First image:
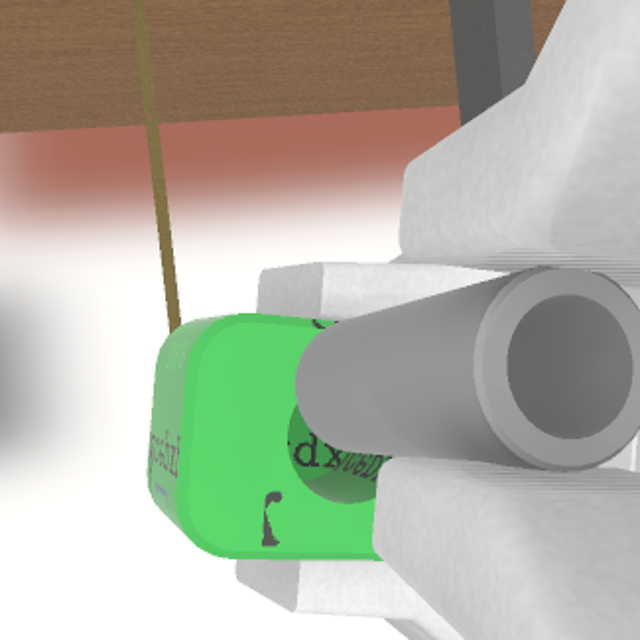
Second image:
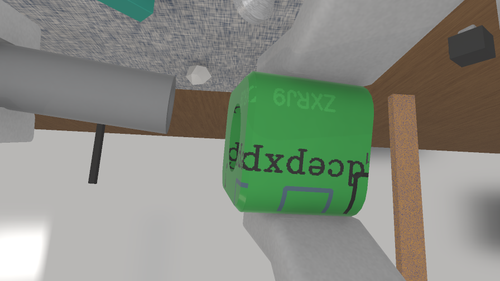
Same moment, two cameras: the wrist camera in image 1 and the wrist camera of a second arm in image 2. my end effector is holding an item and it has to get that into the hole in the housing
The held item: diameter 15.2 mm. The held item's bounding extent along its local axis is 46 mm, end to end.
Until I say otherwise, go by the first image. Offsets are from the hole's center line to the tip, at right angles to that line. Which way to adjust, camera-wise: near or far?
Far.
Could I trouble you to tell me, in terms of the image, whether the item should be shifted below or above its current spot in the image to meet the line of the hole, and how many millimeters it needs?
Below, 6.3 mm
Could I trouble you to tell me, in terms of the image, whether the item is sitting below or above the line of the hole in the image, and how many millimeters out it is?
Above, 6.3 mm
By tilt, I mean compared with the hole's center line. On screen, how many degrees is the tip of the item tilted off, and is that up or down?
4°, down
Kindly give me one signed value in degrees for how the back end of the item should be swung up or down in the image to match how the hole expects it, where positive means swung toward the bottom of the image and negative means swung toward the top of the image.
+4°
